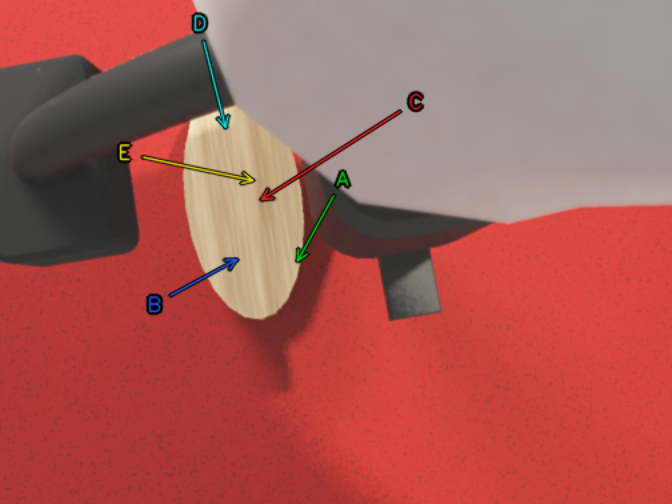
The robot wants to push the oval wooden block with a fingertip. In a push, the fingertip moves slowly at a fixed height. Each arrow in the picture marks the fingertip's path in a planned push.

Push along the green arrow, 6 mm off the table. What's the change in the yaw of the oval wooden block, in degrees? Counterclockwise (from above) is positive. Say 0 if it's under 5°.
-19

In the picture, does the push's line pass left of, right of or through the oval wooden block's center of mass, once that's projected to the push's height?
Right of it

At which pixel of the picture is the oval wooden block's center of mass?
(245, 205)
